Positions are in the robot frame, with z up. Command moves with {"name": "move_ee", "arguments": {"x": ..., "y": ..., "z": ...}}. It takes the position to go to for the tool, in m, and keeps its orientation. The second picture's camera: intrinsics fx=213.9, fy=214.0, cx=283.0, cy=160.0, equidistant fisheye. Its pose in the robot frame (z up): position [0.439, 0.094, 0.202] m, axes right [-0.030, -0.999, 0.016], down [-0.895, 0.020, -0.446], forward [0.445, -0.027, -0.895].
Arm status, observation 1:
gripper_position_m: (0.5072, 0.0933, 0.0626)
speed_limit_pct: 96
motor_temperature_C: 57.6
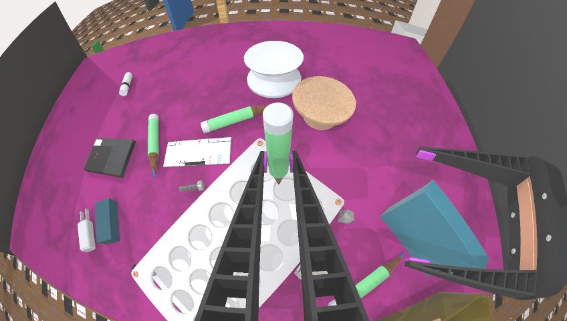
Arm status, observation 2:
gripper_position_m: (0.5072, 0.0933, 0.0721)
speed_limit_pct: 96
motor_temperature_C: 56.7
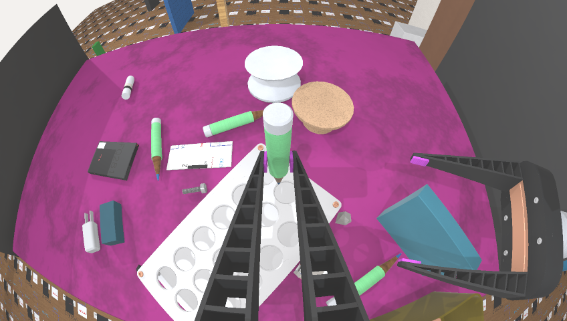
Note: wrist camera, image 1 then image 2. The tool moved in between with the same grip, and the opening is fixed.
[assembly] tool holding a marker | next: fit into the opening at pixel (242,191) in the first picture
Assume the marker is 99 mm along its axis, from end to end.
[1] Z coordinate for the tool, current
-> 0.0721

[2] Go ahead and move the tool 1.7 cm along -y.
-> {"name": "move_ee", "arguments": {"x": 0.5072, "y": 0.0763, "z": 0.0721}}
